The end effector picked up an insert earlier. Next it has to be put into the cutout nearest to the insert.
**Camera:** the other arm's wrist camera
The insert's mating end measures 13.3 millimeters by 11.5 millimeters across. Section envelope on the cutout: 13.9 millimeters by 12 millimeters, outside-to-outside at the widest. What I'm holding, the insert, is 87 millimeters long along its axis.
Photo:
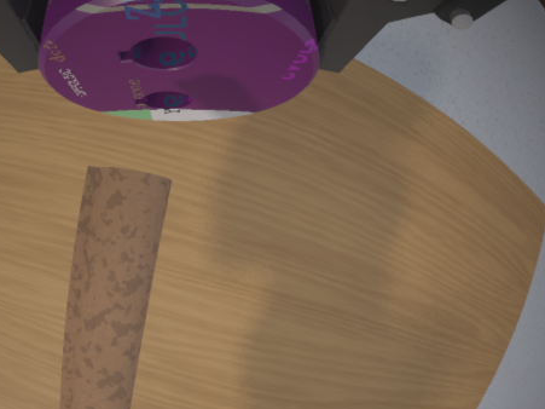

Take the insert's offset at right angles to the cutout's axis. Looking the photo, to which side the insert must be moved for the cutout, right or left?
Right
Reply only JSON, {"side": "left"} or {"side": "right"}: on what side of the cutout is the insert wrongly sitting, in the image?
{"side": "left"}
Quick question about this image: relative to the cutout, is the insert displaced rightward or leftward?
It's displaced leftward.
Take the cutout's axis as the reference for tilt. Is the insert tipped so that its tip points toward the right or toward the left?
Its tip points toward the right.
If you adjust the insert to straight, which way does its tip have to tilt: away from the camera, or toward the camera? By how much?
Away from the camera, 5 degrees
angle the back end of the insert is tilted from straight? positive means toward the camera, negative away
-5°
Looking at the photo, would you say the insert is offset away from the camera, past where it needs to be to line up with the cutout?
No
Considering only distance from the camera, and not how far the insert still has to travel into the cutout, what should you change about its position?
Move it farther from the camera
